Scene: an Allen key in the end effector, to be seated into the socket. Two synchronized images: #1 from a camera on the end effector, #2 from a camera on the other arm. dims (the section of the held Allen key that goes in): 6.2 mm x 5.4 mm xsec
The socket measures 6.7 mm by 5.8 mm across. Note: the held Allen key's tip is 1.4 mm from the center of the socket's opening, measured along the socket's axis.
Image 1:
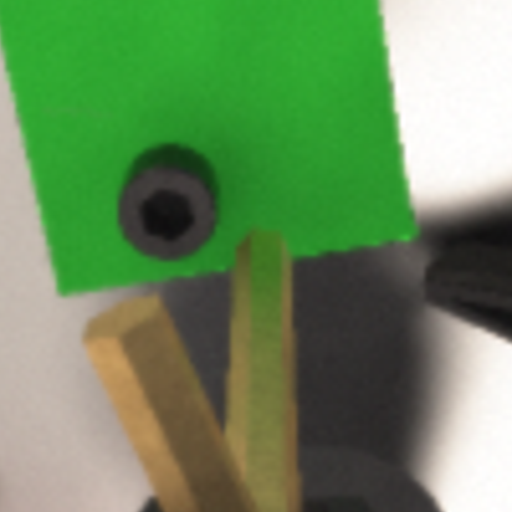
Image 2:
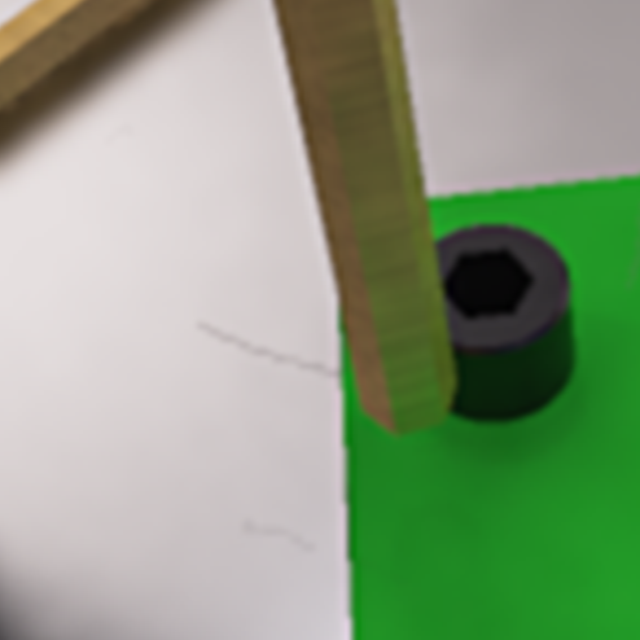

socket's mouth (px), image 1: (167, 214)
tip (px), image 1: (262, 250)
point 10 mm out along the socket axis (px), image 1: (162, 247)
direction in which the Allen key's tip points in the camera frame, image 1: [0.01, -0.31, 0.95]
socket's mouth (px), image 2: (486, 283)
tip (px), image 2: (410, 400)
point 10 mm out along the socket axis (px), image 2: (474, 186)
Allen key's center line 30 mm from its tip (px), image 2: (348, 70)
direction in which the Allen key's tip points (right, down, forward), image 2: [0.04, 0.62, 0.79]
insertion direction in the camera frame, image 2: [0.04, 0.61, 0.79]
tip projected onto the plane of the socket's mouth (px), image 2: (412, 413)
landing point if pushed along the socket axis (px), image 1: (262, 246)
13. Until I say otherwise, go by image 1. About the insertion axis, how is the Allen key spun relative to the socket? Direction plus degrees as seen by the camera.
CCW 12°
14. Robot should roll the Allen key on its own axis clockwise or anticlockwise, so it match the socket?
clockwise
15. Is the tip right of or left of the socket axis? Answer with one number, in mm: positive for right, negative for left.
10.9
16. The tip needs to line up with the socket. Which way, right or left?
left
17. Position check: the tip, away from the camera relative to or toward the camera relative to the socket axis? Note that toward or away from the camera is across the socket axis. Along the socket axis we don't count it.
away
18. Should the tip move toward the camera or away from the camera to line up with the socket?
toward
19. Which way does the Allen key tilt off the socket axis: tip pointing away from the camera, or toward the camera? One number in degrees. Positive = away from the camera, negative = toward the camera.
0
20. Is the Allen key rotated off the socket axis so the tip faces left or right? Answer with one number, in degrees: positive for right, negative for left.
0
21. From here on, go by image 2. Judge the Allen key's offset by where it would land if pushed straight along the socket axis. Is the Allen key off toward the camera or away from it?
toward
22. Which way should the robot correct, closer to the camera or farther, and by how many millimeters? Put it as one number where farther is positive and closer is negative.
+9.5 mm
